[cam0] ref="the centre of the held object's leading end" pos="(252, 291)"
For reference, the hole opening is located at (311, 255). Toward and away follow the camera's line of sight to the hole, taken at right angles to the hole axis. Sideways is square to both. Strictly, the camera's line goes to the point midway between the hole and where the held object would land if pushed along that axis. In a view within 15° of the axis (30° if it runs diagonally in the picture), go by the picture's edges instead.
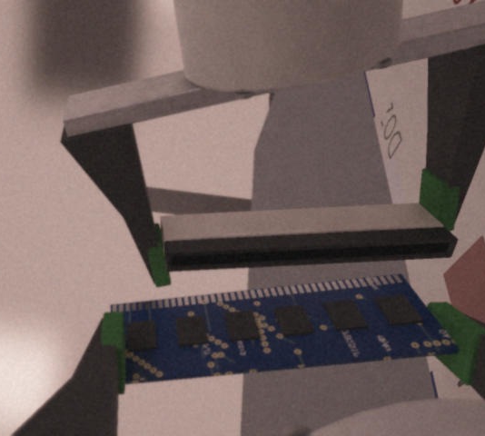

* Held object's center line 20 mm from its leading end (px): (269, 339)
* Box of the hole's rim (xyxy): [172, 243, 451, 267]
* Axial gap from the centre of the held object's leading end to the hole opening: 12.3 mm
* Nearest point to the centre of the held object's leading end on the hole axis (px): (325, 279)
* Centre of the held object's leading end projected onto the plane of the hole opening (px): (243, 266)
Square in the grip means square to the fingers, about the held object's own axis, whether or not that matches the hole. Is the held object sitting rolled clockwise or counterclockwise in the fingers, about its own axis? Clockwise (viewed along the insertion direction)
Counterclockwise
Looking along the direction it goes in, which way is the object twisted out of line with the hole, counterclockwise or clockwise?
It's twisted 5.6° counterclockwise out of line.
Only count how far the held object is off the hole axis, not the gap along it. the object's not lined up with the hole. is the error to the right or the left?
to the left
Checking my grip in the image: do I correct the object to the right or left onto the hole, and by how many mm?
Right, 20.8 mm
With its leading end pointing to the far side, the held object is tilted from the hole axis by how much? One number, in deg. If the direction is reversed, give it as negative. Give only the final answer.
0.9
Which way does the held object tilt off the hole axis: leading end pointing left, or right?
Right
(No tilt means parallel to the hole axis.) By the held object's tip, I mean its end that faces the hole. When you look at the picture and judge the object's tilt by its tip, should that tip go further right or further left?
The tip should go further left.
